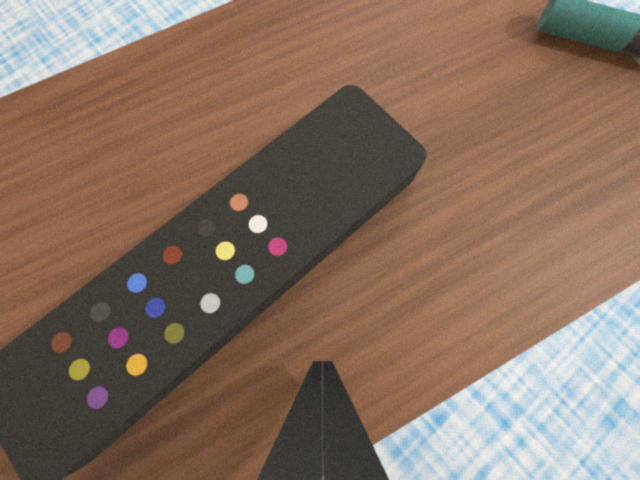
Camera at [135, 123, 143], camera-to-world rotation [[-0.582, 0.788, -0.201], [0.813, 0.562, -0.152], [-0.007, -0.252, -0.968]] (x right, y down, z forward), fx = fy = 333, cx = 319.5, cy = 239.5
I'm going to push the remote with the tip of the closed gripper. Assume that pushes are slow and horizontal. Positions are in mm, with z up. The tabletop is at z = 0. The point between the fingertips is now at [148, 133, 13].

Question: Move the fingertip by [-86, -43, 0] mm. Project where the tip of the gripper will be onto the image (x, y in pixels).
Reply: [357, 139]

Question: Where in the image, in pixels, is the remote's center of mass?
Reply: [224, 262]

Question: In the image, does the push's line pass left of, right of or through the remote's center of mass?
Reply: Right of it

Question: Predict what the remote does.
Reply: It slides, and turns counterclockwise by about 15° (seen from above).
